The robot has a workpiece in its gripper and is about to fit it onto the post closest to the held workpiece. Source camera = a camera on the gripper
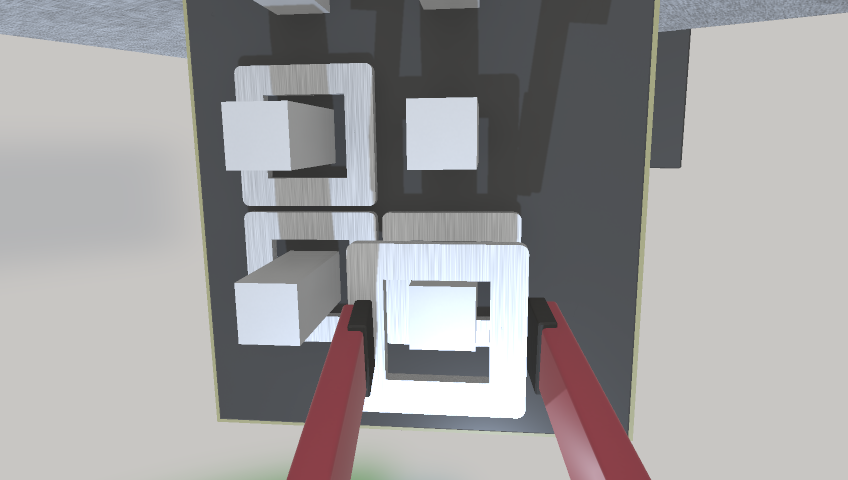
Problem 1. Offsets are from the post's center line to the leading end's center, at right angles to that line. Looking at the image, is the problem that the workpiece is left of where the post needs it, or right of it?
It's left of it.

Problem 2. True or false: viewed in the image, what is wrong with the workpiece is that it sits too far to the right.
False

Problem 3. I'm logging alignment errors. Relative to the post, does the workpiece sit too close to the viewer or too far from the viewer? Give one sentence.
It sits too far from the viewer.

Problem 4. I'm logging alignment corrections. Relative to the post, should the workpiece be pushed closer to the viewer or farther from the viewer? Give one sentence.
It should be pushed closer to the viewer.
